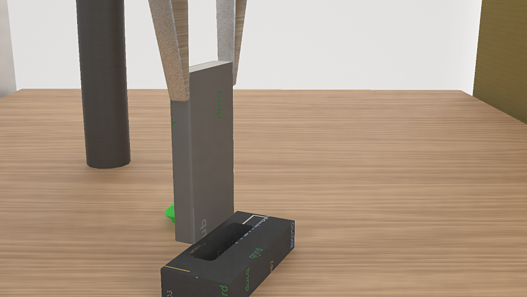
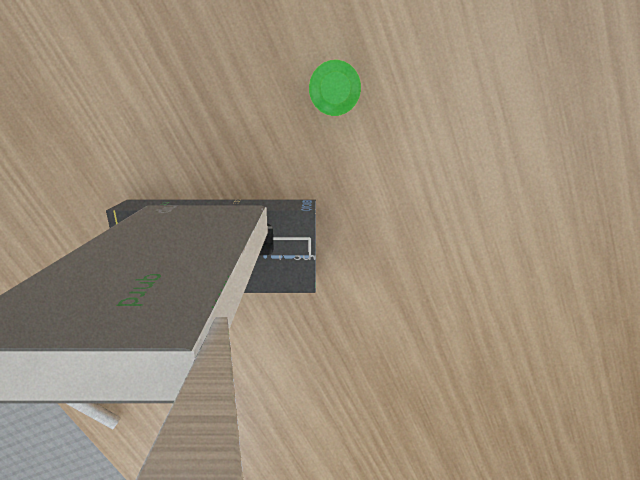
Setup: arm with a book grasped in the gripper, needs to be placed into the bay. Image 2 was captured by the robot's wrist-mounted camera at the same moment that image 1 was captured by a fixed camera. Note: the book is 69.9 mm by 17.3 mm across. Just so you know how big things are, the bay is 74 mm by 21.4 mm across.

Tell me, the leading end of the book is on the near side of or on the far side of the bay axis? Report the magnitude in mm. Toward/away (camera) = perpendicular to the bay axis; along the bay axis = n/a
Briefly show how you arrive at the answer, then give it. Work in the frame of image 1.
Image 1: tip at (206, 226), bay at (223, 240)
Image 2: tip at (206, 220), bay at (213, 239)
Let g be the gap along the axis, d the offset away from image 1's camera, and s the offset to the right in image 1
s ≈ -13.5 mm
In image 1 it looks 11.6 mm out along the axis: 0.91 g + 0.41 d + 0.01 s = 11.6
In image 2 it looks -6.7 mm out along the axis: 0.44 g - 0.83 d + 0.34 s = -6.7
Solving: g = 9.5 mm, d = 7.6 mm
Answer: 7.6 mm to the far side
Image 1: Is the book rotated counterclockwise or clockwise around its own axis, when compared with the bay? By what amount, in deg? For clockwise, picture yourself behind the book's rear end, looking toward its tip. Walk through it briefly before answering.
Across its tip, its midline runs from (197, 224) to (215, 228)
Matched to the bay, that would run from (197, 224) to (215, 228)
So it's rolled about 0°
Answer: 0 degrees
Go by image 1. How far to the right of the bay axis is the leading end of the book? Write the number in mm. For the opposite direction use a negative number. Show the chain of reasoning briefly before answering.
Tip at (206, 226), bay at (223, 240)
Gap along the axis ≈ 9.4 mm
Pushed straight in, it lands at (206, 237)
Its miss has a component of 16.8 px left
Scale that way ≈ 1.24 px/mm
Offset = 16.8 / 1.24 = 13.5 mm
Answer: -13.5
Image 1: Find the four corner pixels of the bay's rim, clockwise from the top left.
(188, 256), (232, 222), (254, 226), (213, 261)
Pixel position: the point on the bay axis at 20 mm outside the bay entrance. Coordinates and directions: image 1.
(223, 217)
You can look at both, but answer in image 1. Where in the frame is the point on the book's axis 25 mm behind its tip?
(205, 197)
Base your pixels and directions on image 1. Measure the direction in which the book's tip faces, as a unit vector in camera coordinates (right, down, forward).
[0.00, 0.96, 0.27]
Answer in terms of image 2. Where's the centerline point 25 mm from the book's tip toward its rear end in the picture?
(192, 234)
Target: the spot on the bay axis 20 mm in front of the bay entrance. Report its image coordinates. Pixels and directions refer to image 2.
(204, 251)
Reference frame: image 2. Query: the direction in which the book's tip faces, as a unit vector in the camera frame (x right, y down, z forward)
[0.00, -0.35, 0.94]
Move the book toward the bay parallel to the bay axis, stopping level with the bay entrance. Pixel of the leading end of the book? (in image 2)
(211, 215)
